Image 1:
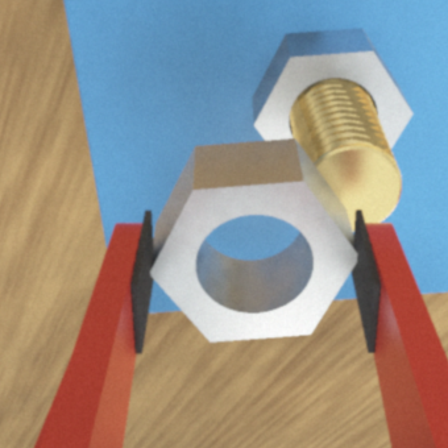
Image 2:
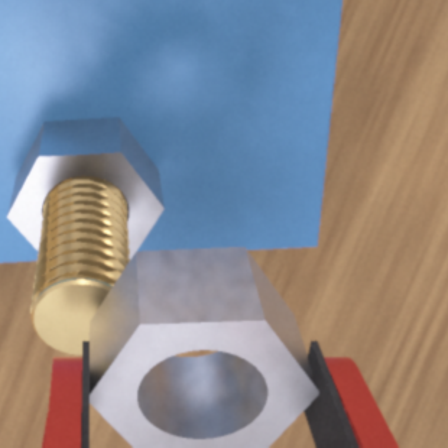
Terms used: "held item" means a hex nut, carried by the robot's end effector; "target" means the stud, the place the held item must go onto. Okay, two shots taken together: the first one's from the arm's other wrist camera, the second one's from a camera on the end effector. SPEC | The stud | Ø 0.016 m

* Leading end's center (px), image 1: [250, 215]
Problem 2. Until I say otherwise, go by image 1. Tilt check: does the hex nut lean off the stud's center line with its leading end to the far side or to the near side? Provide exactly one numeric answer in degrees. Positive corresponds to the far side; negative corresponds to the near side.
0
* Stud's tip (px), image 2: [81, 320]
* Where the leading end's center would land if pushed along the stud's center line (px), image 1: [250, 208]
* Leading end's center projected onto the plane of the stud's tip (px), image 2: [189, 306]
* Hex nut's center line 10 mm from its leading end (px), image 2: [198, 373]
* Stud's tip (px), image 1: [353, 190]
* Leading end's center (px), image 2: [190, 316]
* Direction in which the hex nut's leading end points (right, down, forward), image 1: [-0.04, -0.44, 0.90]
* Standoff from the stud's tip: 2.1 mm
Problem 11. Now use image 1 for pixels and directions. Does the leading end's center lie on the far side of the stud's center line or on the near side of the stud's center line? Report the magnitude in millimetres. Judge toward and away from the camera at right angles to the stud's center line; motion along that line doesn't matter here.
Far side, 0.3 mm
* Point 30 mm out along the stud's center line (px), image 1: [386, 310]
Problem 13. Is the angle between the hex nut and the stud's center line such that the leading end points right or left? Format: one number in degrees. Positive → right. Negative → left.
-1
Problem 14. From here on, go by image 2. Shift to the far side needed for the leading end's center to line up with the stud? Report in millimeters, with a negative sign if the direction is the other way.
+1.9
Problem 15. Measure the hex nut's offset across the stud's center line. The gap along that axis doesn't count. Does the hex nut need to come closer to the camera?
No.
